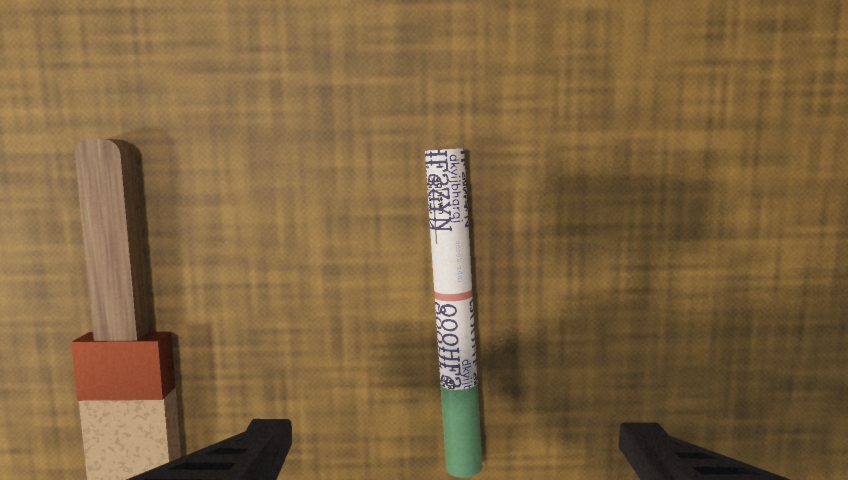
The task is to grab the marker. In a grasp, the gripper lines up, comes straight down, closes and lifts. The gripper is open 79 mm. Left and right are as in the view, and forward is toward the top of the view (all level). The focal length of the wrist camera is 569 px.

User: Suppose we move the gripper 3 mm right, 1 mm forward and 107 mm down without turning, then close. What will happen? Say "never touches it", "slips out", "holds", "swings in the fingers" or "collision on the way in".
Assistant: holds

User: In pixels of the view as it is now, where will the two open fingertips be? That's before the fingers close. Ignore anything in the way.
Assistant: (355, 306) and (539, 309)

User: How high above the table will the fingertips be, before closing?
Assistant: 6 mm

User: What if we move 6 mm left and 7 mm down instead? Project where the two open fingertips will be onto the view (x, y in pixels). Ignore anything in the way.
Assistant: (272, 419) and (584, 422)

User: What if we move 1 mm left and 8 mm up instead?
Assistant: (281, 449) and (627, 452)

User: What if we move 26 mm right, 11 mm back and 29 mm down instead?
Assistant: (404, 419) and (670, 421)

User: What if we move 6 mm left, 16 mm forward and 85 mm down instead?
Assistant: (323, 284) and (529, 287)

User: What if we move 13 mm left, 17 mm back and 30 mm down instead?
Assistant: (272, 434) and (536, 436)

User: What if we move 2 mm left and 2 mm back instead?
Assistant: (282, 441) and (608, 444)
